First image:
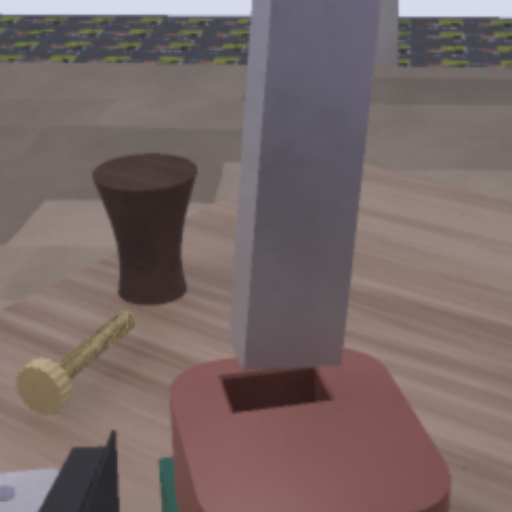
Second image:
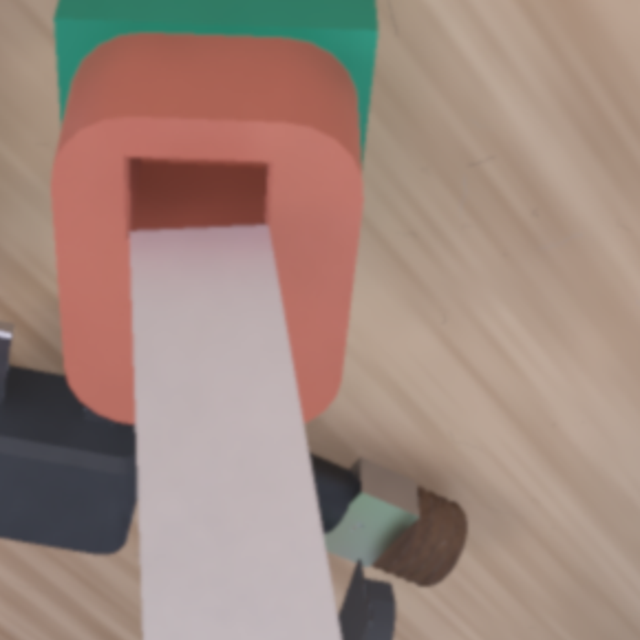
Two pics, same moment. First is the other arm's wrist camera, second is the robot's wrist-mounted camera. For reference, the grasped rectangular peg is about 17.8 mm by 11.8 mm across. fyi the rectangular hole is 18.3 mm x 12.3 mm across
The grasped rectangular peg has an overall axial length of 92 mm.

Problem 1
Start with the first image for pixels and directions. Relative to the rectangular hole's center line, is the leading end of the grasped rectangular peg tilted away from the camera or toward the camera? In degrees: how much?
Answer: Toward, 5°
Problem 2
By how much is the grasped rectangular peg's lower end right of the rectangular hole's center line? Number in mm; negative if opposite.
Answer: 2
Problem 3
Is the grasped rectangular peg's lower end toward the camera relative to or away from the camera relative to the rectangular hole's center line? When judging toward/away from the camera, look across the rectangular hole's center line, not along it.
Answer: Toward
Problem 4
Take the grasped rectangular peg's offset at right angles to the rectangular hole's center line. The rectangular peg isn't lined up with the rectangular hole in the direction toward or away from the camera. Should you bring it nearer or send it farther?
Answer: Farther
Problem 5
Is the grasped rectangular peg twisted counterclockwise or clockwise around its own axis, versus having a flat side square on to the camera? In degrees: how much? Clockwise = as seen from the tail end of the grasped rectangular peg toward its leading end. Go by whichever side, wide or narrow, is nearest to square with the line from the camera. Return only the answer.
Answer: Counterclockwise, 18°
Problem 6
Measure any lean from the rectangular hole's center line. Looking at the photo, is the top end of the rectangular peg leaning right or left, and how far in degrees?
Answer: Right, 5°
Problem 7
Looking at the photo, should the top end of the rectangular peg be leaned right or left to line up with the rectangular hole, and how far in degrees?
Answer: Left, 5°
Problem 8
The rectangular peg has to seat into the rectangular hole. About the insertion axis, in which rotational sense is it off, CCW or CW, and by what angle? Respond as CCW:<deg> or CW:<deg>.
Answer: CCW:2
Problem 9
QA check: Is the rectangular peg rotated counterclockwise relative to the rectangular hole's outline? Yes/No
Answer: Yes
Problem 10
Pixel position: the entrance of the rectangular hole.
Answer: (275, 387)
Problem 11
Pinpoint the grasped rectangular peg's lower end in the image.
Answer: (284, 353)
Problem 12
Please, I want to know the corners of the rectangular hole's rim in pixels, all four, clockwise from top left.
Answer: (221, 376), (314, 365), (332, 398), (233, 411)
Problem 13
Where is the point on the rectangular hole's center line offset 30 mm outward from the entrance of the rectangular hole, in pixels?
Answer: (273, 239)
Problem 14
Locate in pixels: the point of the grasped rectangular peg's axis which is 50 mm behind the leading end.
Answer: (308, 76)
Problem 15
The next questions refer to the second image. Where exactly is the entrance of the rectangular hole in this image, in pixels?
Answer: (197, 203)
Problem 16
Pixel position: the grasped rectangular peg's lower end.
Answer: (199, 267)
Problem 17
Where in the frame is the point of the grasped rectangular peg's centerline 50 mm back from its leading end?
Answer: (227, 537)
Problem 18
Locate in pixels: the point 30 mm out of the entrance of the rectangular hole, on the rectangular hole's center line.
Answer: (184, 348)
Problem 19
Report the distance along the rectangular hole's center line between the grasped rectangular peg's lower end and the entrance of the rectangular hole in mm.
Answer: 9 mm
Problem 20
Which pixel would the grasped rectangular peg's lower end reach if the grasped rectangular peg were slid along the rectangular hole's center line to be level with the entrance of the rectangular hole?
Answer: (203, 226)
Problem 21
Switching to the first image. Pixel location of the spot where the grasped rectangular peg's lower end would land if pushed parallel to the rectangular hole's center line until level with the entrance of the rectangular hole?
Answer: (284, 397)
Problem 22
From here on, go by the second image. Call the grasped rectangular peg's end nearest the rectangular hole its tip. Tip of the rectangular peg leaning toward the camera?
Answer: No
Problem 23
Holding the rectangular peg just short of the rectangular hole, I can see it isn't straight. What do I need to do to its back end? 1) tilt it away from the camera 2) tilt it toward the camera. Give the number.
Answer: 1
